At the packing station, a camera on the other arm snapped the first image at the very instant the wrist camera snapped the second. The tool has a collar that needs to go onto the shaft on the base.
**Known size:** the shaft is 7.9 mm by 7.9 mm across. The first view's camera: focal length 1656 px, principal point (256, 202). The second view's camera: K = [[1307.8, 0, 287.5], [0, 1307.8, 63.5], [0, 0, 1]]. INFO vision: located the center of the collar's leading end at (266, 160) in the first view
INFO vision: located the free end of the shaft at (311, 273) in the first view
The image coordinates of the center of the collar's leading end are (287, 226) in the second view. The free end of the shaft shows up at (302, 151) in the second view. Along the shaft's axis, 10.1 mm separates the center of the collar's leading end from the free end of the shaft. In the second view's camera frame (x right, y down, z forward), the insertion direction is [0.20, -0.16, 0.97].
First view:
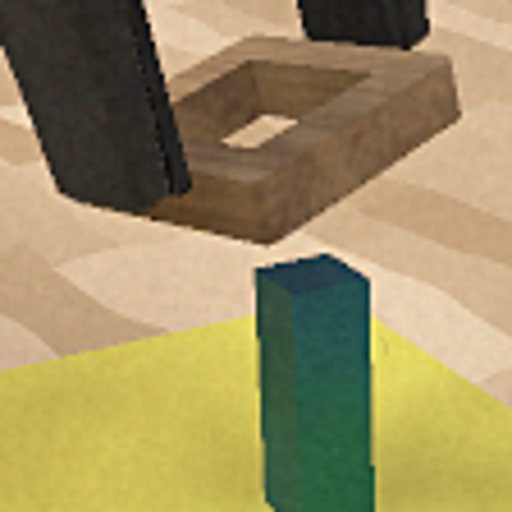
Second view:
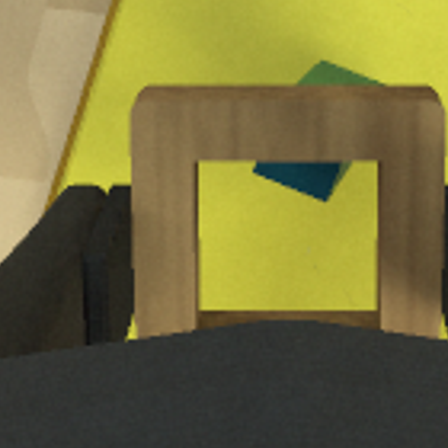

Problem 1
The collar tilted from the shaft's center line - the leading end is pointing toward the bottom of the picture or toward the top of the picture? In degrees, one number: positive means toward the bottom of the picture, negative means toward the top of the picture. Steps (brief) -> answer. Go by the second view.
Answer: Leading end at (287, 226)
10 mm back along its center line: (287, 268)
If it were straight, that would be at (264, 261)
The difference has a component of 6.9 px toward the bottom of the picture
At about 11.55 px/mm, that's 6.9 / 11.55 = 0.6 mm
Its back end leans asin(0.6 / 10) = 3° that way, so its leading end points toward the top of the picture
Final answer: -3
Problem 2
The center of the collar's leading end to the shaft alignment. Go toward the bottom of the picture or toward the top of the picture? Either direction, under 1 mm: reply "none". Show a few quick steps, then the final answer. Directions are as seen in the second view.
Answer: Leading end at (287, 226), shaft at (302, 151)
Gap along the axis ≈ 10.1 mm
Pushed straight on, it lands at (308, 197)
Its miss has a component of 45.8 px toward the bottom of the picture
Scale that way ≈ 9.94 px/mm
Offset = 45.8 / 9.94 = 4.6 mm
Final answer: Up
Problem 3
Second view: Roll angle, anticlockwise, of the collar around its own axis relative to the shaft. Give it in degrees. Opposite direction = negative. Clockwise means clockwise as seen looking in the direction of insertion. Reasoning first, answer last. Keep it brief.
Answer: Across its leading end, its midline runs from (140, 226) to (435, 226)
Matched to the shaft, that would run from (147, 180) to (425, 272)
So it's rolled about 19° anticlockwise
Final answer: 19
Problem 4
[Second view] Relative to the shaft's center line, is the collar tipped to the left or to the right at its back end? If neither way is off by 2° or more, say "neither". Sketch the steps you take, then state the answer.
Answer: Leading end at (287, 226)
10 mm back along its center line: (287, 268)
If it were straight, that would be at (264, 261)
The difference has a component of 23.4 px to the right
At about 11.8 px/mm, that's 23.4 / 11.8 = 2.0 mm
Its back end leans asin(2.0 / 10) = 12° that way, so its leading end points to the left
Final answer: Right
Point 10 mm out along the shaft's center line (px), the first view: (307, 169)
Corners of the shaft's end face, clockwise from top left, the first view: (253, 268), (328, 252), (369, 278), (292, 295)
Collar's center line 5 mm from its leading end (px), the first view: (254, 110)
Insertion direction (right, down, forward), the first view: [0.04, 0.95, 0.32]
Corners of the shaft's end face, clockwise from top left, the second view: (278, 99), (354, 129), (326, 203), (252, 172)
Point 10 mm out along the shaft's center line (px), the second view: (281, 176)
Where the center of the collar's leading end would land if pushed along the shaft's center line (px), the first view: (270, 264)
